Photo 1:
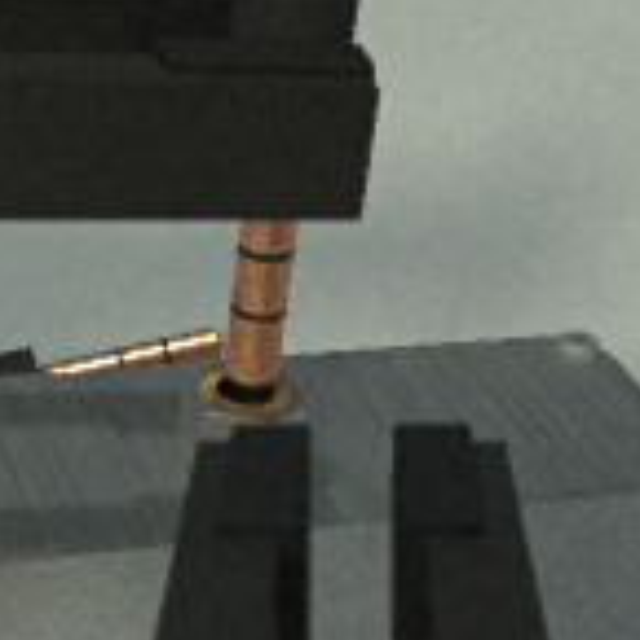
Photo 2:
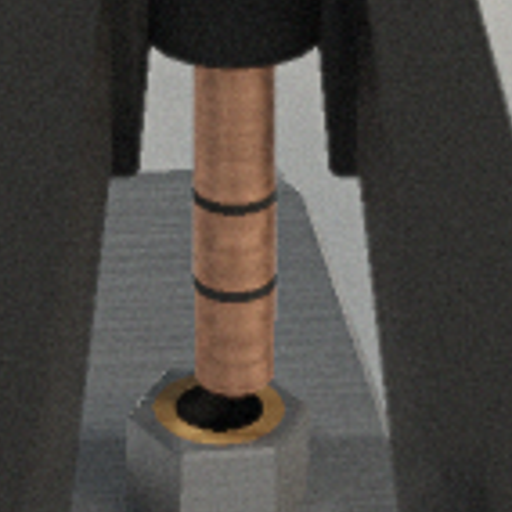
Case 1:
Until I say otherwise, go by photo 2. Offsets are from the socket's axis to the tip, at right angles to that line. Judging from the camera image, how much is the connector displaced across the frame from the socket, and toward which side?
1 mm toward the right

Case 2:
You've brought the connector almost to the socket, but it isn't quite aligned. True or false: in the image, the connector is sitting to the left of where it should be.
False
